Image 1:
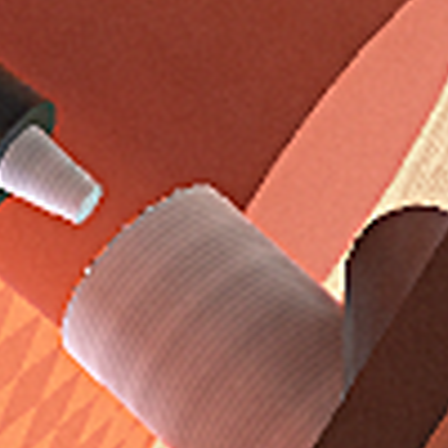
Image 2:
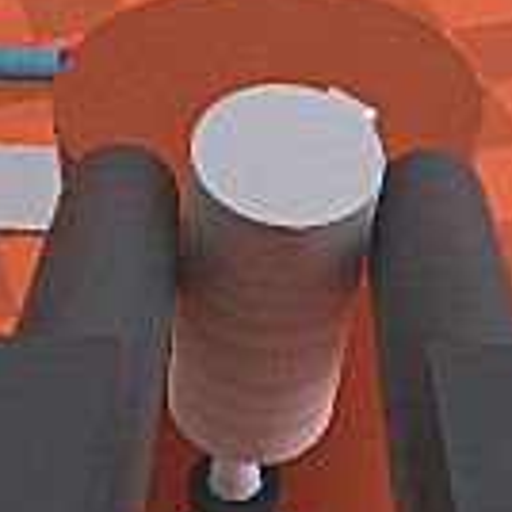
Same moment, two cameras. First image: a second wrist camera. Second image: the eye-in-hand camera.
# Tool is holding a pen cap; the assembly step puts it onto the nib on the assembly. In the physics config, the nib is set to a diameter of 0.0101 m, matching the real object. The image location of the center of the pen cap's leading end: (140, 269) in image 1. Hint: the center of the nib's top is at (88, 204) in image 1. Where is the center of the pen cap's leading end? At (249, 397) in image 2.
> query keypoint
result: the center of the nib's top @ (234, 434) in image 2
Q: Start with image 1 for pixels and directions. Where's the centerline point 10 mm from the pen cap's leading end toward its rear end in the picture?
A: (241, 363)
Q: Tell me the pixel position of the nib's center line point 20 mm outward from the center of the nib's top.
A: (322, 364)
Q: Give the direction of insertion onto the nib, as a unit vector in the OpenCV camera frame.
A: [-0.82, -0.56, 0.13]
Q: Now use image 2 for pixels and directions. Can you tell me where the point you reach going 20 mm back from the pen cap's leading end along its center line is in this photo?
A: (271, 257)
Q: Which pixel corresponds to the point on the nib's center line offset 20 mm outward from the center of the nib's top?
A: (234, 271)
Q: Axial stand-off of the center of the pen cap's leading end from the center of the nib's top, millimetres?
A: 6 mm
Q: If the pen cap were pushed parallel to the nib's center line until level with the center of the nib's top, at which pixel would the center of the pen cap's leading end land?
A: (249, 442)
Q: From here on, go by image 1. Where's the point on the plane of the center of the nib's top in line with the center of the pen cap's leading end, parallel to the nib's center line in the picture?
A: (73, 223)
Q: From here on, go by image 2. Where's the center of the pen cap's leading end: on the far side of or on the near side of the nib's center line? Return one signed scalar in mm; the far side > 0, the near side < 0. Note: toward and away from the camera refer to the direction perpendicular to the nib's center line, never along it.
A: -1
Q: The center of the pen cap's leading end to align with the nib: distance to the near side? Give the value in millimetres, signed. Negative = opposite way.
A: -1
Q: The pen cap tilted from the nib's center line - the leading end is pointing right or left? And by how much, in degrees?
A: 5° left
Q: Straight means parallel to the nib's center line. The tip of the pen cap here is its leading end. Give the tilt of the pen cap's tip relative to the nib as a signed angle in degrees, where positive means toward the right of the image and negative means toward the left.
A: -5°
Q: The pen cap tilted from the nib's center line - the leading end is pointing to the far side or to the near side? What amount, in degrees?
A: 10° to the far side
